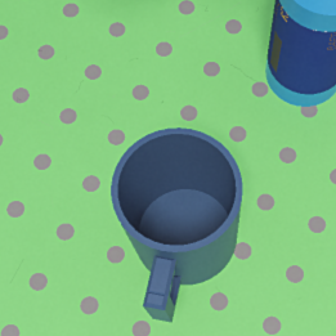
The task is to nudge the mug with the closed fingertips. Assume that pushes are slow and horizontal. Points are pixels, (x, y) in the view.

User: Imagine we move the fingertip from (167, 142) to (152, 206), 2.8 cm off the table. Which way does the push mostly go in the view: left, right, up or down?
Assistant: down

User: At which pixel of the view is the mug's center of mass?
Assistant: (180, 227)

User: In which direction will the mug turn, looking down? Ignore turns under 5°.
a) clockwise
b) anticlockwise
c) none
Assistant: b
